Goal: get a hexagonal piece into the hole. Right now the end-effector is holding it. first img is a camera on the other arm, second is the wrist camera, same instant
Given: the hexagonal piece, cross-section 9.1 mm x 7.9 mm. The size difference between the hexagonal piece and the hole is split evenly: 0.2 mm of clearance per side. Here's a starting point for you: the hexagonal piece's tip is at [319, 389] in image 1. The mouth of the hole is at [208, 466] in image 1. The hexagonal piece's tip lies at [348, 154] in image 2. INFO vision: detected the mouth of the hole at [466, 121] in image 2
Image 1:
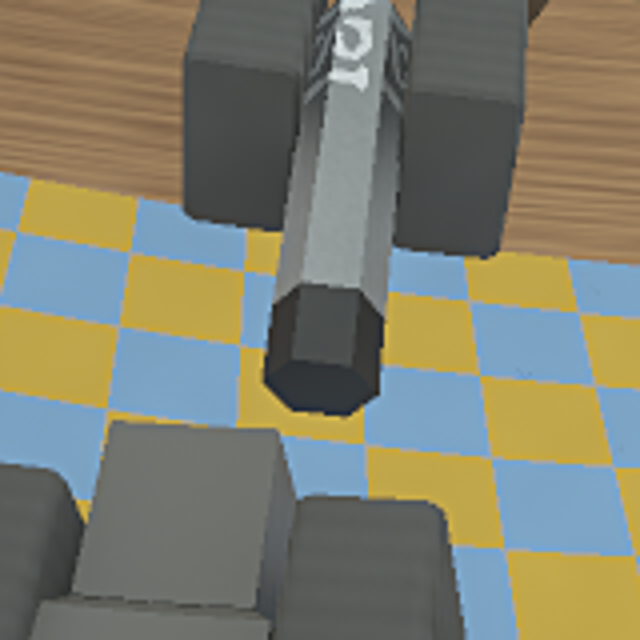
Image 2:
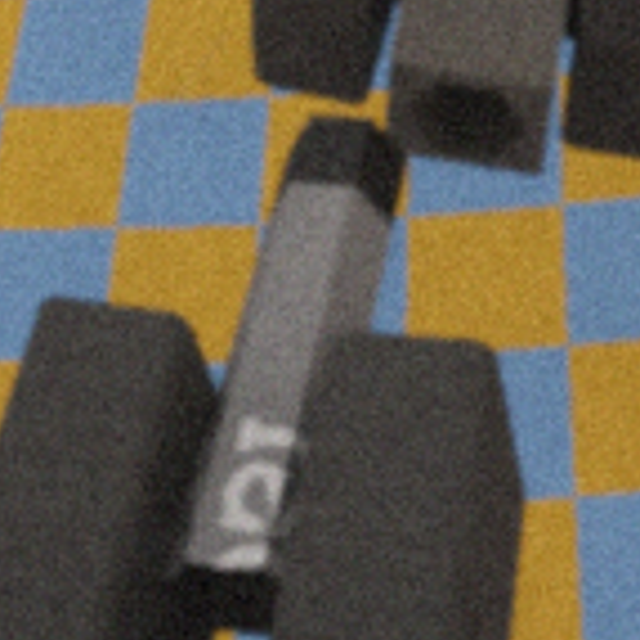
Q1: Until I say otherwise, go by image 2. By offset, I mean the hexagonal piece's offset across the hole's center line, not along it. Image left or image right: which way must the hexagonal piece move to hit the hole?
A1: Image right
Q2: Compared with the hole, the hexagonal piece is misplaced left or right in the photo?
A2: Left
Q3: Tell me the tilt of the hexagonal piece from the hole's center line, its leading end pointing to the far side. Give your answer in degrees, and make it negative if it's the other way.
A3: 5.6
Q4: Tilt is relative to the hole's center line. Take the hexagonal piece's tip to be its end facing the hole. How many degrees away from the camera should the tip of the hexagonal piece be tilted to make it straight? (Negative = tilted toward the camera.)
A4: -5.6°
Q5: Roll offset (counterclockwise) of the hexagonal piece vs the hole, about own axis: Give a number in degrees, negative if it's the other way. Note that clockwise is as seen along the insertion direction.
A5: 10.0
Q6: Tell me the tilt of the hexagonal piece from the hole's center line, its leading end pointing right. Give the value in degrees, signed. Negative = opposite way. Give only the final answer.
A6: 0.9
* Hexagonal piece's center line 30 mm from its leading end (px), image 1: [353, 105]
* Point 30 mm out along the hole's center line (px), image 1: [259, 192]
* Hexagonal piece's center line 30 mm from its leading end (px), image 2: [267, 474]
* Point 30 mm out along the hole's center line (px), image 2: [411, 448]
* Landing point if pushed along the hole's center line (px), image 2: [363, 89]
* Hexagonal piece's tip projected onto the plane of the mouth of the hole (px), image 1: [311, 458]
